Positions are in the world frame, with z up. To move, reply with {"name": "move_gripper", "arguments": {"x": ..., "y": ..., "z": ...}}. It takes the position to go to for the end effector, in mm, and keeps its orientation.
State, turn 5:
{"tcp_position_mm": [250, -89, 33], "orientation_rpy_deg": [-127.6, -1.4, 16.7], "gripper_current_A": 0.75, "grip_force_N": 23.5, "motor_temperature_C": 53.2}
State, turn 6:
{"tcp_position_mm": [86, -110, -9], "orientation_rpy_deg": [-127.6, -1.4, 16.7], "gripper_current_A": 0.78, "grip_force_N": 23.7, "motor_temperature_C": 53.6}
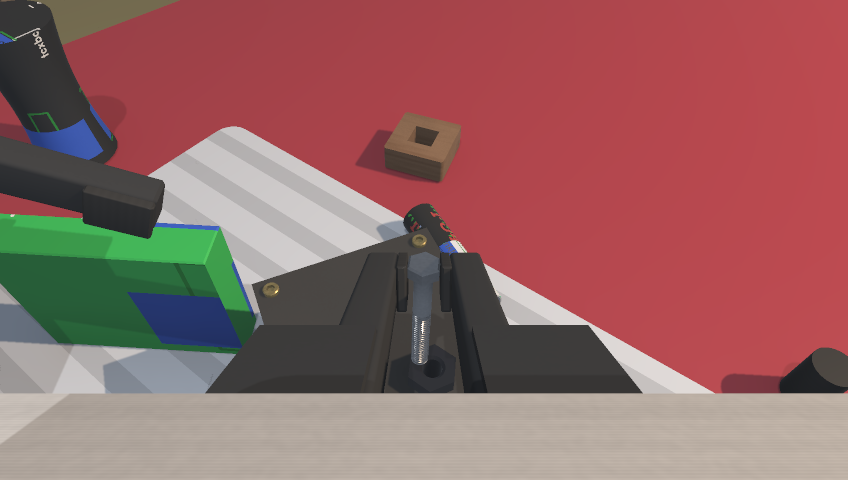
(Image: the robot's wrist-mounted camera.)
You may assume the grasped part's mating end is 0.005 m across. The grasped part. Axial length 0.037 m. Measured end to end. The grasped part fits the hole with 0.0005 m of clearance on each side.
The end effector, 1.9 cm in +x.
{"name": "move_gripper", "arguments": {"x": 105, "y": -110, "z": -9}}

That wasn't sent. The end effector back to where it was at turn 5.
{"name": "move_gripper", "arguments": {"x": 250, "y": -89, "z": 33}}
